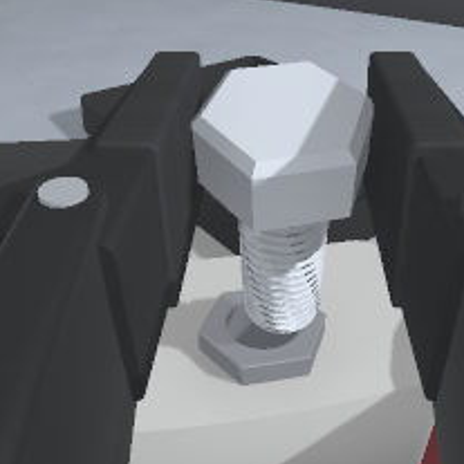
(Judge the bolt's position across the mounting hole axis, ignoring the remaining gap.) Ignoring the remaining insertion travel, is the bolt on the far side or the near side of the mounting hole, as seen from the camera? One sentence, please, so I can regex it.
It is on the near side.
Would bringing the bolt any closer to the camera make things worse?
Yes
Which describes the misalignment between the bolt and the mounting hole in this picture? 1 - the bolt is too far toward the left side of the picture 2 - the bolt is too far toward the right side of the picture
2
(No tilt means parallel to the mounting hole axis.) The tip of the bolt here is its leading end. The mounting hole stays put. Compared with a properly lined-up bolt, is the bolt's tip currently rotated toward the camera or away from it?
The tip is rotated 16° away from the camera.
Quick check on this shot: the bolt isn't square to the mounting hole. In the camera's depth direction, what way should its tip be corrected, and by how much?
Toward the camera, 16°
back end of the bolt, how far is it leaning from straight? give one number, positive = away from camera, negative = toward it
-16°
